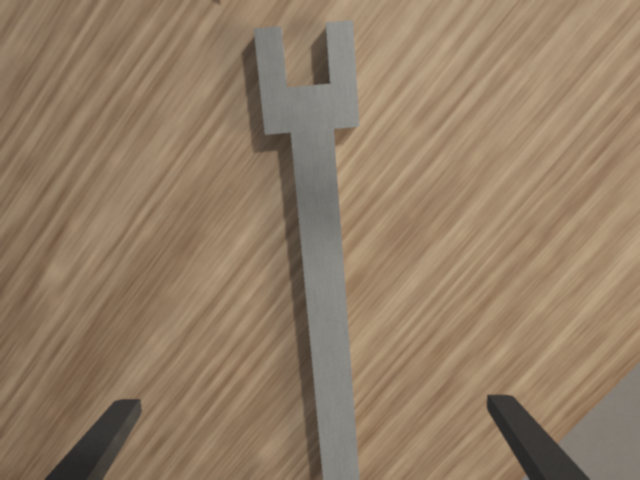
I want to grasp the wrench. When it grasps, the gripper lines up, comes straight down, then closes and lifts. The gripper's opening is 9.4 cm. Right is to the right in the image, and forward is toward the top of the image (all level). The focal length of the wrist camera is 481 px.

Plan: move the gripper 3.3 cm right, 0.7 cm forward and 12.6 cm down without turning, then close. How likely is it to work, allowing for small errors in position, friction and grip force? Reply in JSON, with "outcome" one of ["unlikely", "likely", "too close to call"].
{"outcome": "likely"}
